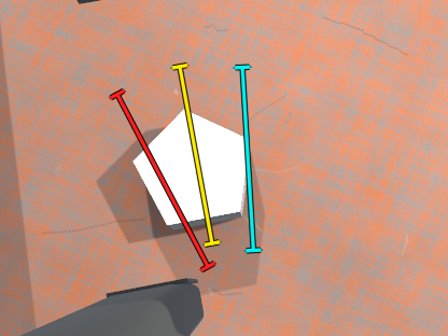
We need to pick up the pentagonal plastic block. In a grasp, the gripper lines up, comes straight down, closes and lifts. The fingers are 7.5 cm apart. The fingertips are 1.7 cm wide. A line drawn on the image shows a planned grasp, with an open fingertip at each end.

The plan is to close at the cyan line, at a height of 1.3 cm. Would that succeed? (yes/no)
yes
